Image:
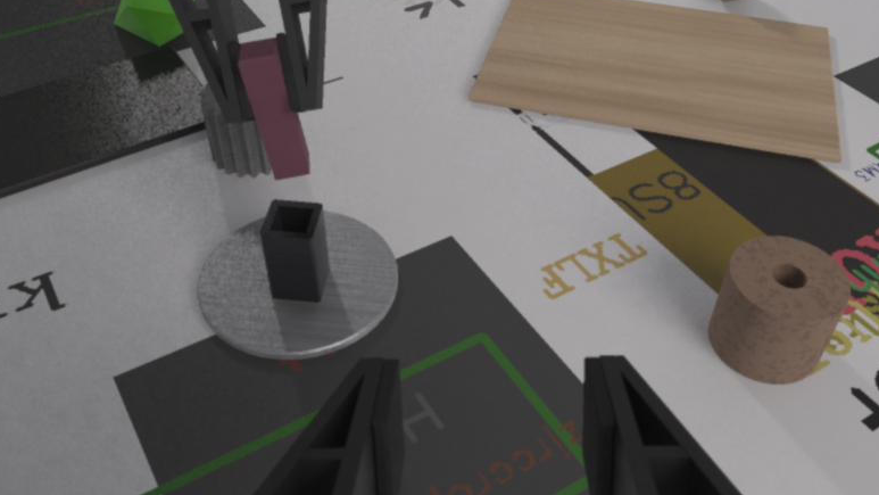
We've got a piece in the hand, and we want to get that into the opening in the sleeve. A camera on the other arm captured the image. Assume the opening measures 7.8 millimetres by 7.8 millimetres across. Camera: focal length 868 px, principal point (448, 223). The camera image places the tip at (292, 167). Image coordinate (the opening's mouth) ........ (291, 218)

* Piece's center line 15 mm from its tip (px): (275, 109)
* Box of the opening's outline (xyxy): [269, 205, 313, 232]
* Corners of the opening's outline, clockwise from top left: (278, 205), (313, 208), (305, 232), (269, 229)
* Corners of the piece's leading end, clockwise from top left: (277, 161), (307, 155), (308, 174), (277, 180)
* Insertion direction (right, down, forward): [-0.02, 0.73, 0.68]
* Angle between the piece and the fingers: 35 deg
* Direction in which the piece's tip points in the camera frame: [0.11, 0.73, 0.67]
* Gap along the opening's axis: 8.4 mm
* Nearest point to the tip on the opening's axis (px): (287, 188)
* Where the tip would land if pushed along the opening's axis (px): (296, 197)
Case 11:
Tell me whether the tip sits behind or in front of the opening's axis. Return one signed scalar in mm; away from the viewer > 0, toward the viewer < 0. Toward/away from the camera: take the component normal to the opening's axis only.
+6.5
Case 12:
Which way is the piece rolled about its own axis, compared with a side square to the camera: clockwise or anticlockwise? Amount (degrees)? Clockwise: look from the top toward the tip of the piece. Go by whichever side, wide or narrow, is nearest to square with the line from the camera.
9 deg clockwise
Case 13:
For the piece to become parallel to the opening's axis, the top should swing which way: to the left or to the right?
Right
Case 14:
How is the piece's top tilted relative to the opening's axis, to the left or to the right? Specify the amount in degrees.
7 deg left
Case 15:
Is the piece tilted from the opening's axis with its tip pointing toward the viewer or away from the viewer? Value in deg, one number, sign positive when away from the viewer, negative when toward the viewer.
-2
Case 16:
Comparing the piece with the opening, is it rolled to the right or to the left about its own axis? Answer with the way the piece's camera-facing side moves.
Right
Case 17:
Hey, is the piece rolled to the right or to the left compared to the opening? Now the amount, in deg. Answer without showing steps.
15 deg right
